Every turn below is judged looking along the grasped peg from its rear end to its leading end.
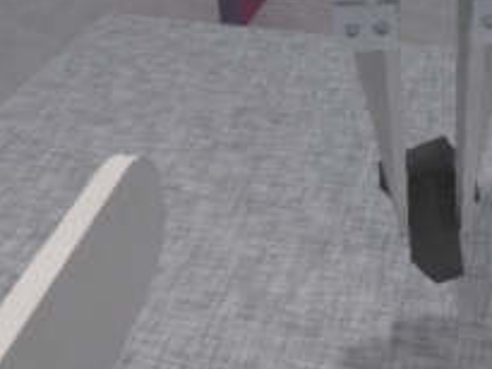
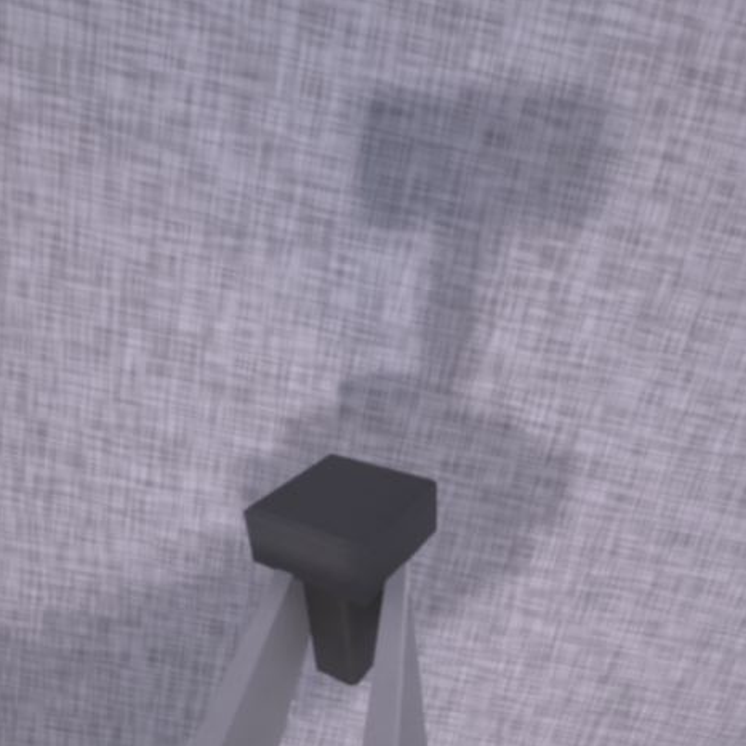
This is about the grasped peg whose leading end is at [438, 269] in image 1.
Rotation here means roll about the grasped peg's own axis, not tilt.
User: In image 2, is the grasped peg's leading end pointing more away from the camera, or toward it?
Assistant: Away
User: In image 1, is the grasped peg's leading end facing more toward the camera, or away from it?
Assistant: Toward
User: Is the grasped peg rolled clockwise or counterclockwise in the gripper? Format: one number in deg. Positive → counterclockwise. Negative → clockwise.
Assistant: -27
